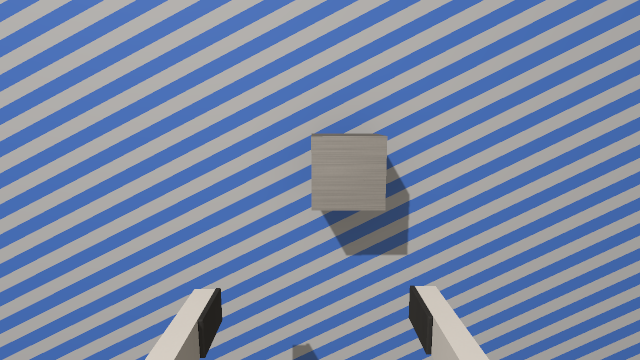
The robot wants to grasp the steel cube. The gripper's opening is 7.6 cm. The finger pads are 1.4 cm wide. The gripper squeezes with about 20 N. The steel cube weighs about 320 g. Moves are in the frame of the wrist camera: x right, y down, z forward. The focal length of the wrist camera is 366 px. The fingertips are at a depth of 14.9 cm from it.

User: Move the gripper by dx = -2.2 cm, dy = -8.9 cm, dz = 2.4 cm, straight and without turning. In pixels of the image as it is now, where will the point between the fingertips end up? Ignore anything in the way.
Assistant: [270, 96]

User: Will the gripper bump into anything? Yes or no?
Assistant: Yes

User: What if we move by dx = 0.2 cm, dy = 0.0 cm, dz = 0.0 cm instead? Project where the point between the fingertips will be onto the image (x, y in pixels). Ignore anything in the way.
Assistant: [319, 302]
